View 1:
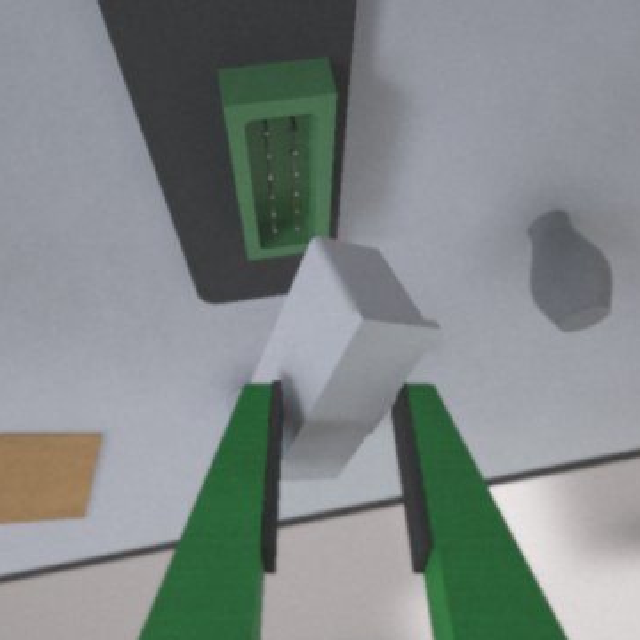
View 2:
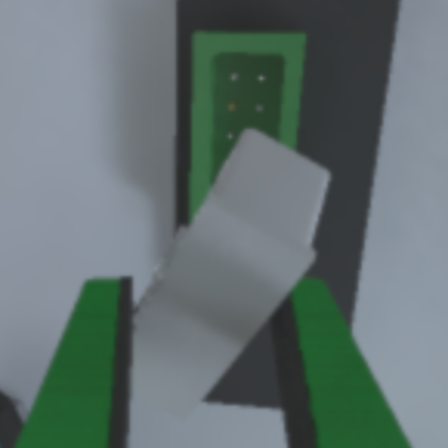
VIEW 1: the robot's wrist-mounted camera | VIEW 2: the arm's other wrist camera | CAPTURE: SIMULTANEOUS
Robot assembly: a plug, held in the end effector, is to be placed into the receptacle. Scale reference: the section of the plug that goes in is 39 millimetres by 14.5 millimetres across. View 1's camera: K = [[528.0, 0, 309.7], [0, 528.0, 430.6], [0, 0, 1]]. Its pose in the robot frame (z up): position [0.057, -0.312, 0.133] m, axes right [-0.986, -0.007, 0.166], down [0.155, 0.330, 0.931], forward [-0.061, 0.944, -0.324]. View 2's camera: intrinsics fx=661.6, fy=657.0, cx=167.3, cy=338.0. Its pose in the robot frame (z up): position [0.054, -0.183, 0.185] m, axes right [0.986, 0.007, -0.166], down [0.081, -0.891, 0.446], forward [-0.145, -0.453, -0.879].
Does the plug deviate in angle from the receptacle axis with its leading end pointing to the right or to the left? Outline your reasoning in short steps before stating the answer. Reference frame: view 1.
Leading end at (307, 327)
20 mm back along its center line: (341, 400)
If it were straight, that would be at (325, 419)
The difference has a component of 18.9 px to the right
At about 5.45 px/mm, that's 18.9 / 5.45 = 3.5 mm
Its back end leans asin(3.5 / 20) = 10° that way, so its leading end points to the left
Final answer: left

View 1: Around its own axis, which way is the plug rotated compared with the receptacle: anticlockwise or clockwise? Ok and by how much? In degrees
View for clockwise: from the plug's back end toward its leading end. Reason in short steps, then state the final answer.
Across its leading end, its midline runs from (275, 323) to (338, 330)
Matched to the receptacle, that would run from (273, 336) to (342, 318)
So it's rolled about 27° clockwise
Final answer: clockwise, 27 deg

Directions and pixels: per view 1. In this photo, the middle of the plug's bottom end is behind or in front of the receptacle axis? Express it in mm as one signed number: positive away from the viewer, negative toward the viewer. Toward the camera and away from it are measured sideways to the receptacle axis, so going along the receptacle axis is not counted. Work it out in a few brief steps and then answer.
Leading end at (307, 327), receptacle at (284, 191)
Gap along the axis ≈ 41.1 mm
Pushed straight in, it lands at (277, 169)
Its miss has a component of 22.5 px toward the viewer
Scale that way ≈ 3.34 px/mm
Offset = 22.5 / 3.34 = 6.7 mm
Final answer: -6.7

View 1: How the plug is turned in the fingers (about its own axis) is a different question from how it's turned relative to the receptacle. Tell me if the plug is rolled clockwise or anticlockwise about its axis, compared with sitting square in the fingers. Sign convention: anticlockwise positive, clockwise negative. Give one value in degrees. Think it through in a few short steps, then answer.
Across its leading end, its midline runs from (275, 323) to (338, 330)
Square in the fingers, that would run from (273, 335) to (341, 320)
So it's rolled about 23° clockwise
Final answer: -23

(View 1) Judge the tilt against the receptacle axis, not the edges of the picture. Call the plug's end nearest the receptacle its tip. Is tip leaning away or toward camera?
away

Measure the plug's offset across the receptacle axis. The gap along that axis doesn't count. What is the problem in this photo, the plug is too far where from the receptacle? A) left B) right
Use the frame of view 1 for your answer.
A
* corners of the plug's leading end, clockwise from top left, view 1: (312, 234), (382, 248), (304, 395), (245, 392)
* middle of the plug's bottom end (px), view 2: (231, 239)
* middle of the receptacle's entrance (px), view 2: (242, 151)
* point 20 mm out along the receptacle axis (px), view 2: (235, 172)
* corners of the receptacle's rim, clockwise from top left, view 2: (210, 52), (286, 53), (270, 240), (204, 236)
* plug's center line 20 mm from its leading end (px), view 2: (199, 315)
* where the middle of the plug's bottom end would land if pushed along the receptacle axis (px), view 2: (246, 182)
